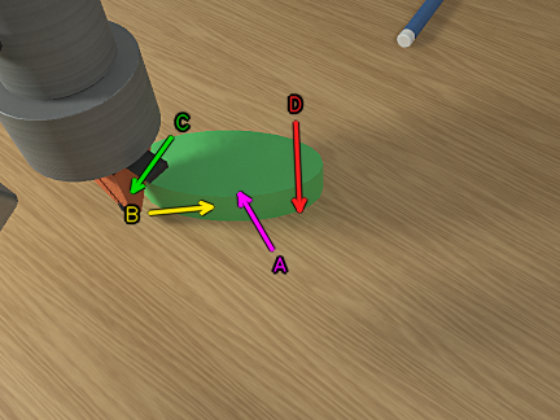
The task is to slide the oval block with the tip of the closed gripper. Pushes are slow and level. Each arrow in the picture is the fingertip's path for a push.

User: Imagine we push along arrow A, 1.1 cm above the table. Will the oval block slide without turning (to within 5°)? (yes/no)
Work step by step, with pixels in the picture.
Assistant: The push goes from (272, 249) to (240, 194).
In the picture, it goes mostly up.
The center of mass is at (230, 175).
The push's line passes through the center of mass.
Pushing up, through the center of mass, slides it with almost no turn.
Answer: yes
